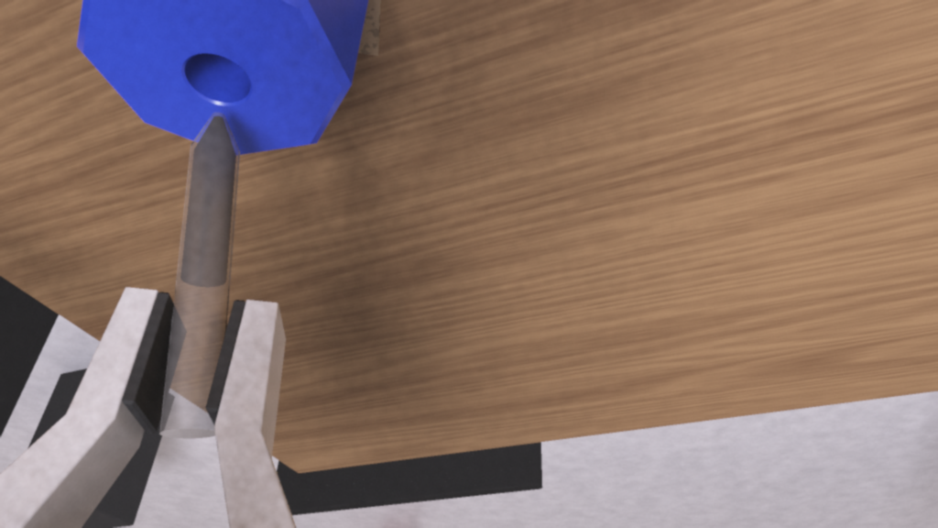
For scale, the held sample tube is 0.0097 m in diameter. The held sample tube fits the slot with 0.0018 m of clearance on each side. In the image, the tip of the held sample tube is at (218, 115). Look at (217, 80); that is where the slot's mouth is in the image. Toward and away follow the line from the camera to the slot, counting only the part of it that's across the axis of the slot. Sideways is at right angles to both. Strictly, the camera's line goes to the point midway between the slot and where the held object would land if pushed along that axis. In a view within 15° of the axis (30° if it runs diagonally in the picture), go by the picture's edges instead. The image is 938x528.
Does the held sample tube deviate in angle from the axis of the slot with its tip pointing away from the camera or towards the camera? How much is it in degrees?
6° towards

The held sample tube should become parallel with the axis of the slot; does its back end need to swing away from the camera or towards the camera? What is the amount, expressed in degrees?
6° towards

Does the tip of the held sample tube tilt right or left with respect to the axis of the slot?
left

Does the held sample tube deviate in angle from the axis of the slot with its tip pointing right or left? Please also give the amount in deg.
10° left

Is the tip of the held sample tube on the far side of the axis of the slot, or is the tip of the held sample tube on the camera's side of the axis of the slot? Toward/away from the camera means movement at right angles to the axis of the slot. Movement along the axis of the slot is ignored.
far side

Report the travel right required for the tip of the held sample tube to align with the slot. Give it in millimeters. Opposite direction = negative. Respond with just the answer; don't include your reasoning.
-2

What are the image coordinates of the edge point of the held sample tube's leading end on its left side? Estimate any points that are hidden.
(212, 114)

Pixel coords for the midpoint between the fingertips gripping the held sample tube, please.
(209, 315)

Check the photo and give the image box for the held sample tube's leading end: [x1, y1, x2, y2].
[212, 112, 224, 118]

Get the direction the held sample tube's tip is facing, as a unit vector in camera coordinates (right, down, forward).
[-0.06, -0.92, 0.38]

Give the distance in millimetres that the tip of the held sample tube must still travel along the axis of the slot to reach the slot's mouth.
5 mm

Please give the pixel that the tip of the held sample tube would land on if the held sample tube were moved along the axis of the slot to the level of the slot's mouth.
(224, 98)

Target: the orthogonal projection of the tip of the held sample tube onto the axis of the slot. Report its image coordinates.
(211, 97)

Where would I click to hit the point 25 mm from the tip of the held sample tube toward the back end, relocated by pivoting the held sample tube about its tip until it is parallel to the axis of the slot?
(187, 209)
